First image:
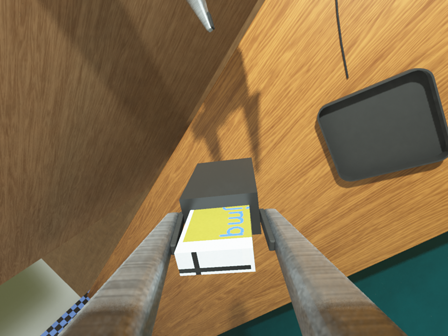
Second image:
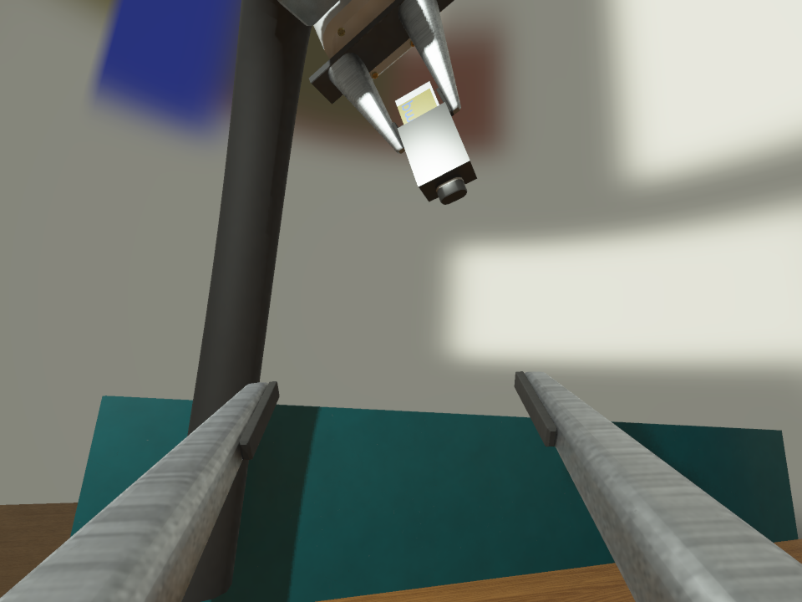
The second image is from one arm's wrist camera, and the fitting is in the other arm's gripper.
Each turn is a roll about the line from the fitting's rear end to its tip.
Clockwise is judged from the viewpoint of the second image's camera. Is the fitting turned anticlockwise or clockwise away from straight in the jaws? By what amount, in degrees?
6.3° clockwise

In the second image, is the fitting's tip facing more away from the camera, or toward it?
Toward

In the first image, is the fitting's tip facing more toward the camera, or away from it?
Away
